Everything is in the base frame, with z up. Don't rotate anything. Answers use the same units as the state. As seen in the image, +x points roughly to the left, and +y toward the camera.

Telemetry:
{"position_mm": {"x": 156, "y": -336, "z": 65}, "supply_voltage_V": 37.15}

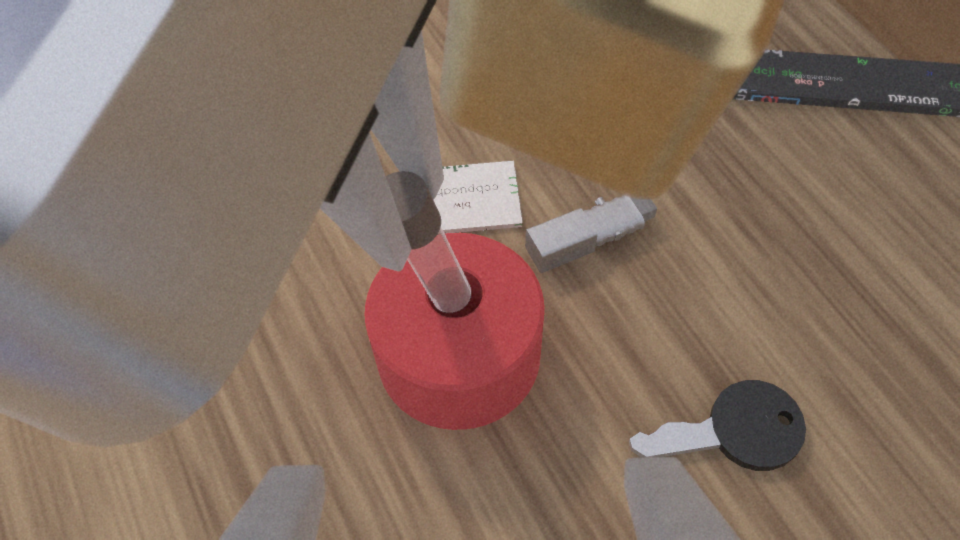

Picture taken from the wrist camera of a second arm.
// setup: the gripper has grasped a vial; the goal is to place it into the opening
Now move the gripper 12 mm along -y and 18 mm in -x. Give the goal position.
{"x": 138, "y": -348, "z": 65}
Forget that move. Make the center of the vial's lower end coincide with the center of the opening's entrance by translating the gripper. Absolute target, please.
{"x": 155, "y": -338, "z": 64}
